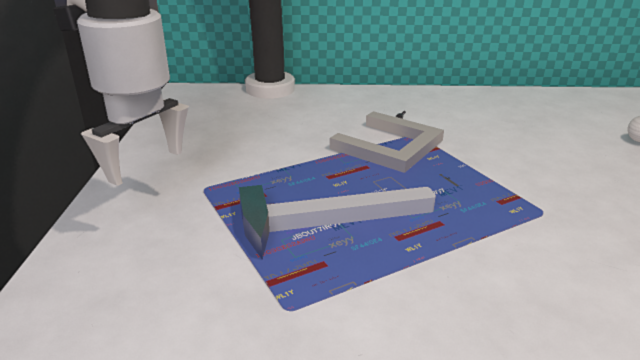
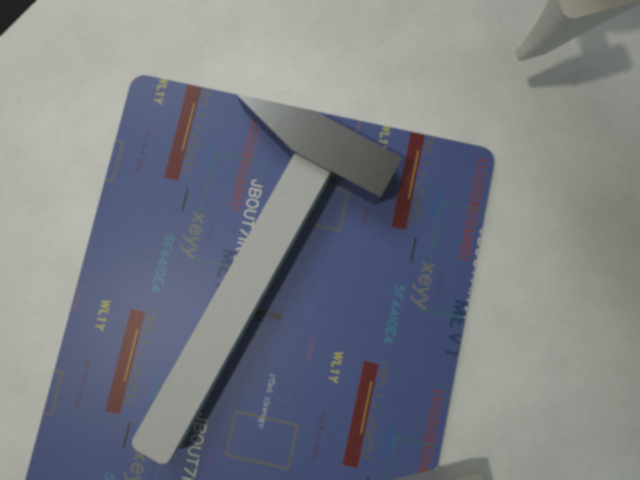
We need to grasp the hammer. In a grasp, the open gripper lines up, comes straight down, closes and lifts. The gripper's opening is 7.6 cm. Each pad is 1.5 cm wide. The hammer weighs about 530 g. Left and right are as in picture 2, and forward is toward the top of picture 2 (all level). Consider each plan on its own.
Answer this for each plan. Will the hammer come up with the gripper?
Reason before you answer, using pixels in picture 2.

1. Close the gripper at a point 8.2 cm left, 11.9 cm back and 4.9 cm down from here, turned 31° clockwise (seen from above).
Open fingertips: [325, 279] and [357, 160]
Their height above the table: 1.5 cm
Way in: a finger hits the hammer at [369, 155].
Answer: No

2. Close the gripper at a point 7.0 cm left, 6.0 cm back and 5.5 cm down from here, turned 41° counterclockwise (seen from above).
Open fingertips: [310, 97] and [410, 160]
Their height above the table: 0.9 cm
Way in: clear.
The fingers overlap it by 1.7 cm from their tips.
They meet a corner or a slope.
That's too steep for friction to hold.
Answer: No
